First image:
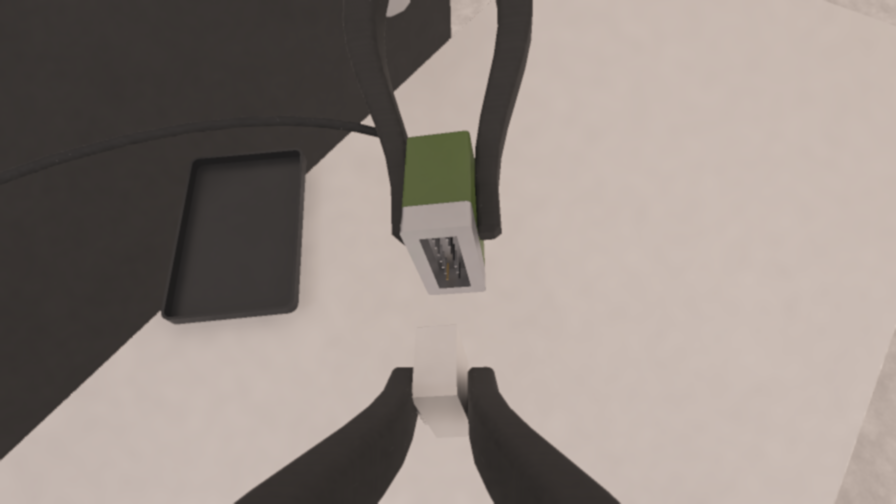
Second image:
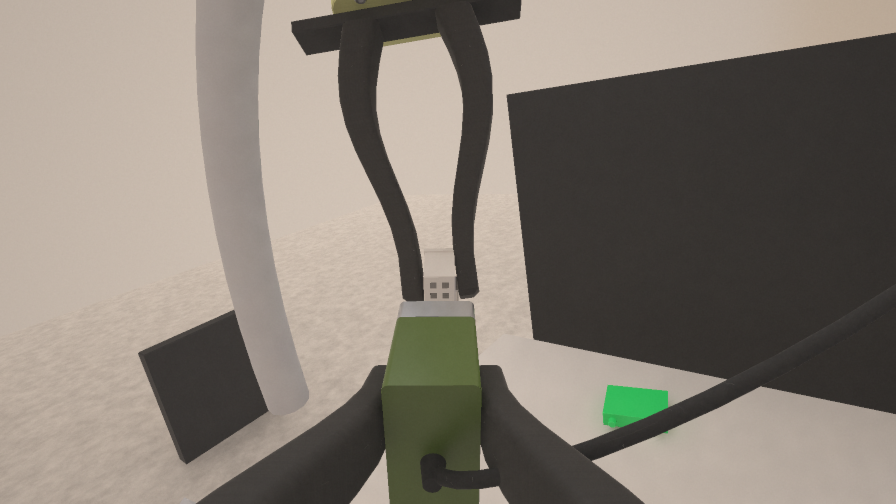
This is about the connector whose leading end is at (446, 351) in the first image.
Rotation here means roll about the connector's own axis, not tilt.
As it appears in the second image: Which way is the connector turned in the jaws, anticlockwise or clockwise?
Clockwise
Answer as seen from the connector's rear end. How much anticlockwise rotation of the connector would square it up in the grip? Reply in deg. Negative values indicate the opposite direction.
-8
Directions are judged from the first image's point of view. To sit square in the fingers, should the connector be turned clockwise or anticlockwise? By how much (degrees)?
Clockwise, 8°
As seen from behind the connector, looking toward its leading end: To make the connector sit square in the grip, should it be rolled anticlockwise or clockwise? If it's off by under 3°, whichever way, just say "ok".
Clockwise
